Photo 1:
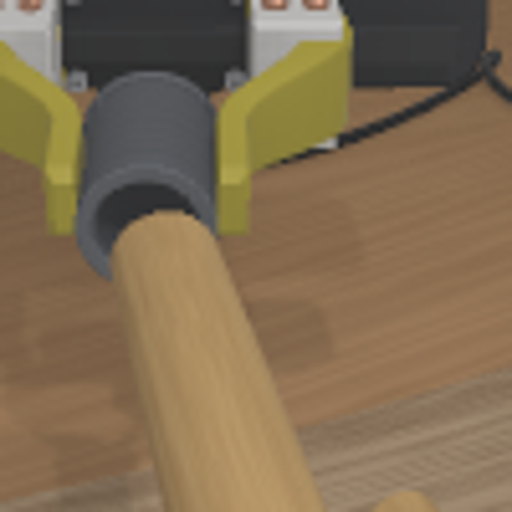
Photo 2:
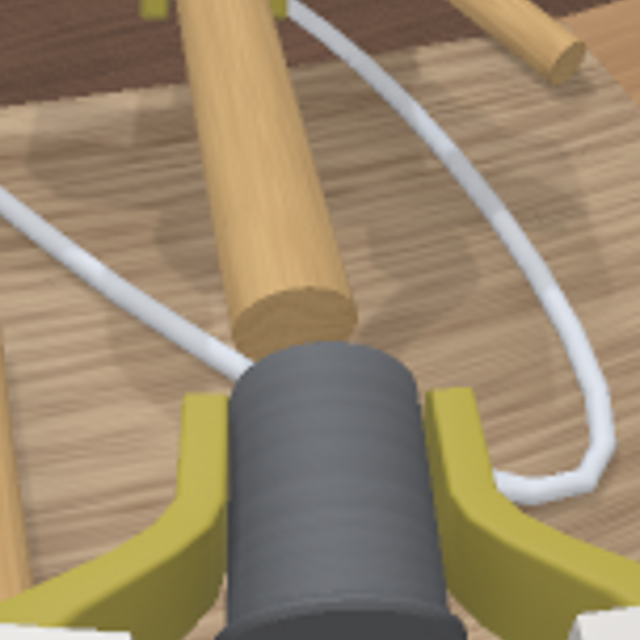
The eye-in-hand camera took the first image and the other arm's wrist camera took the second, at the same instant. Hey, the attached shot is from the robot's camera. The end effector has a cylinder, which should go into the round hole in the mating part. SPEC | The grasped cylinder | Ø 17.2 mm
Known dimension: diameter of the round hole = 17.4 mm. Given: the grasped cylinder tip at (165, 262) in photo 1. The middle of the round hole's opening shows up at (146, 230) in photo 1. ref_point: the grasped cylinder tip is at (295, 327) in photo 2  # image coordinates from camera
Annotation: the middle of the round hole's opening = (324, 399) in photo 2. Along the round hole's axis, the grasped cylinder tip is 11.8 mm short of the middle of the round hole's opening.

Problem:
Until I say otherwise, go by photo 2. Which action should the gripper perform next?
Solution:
Swing the cylinder's tail end 8° right and 6° away from the camera, pivoting on its tip. Shift the cylinder 3.2 mm right and 1.3 mm away from the camera. Then slide it straight in.
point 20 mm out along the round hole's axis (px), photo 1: (142, 296)
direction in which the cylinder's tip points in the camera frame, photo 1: [-0.16, -0.24, 0.96]
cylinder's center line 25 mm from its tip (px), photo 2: (265, 198)
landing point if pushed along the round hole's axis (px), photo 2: (298, 395)
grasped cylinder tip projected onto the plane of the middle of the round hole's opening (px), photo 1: (166, 225)
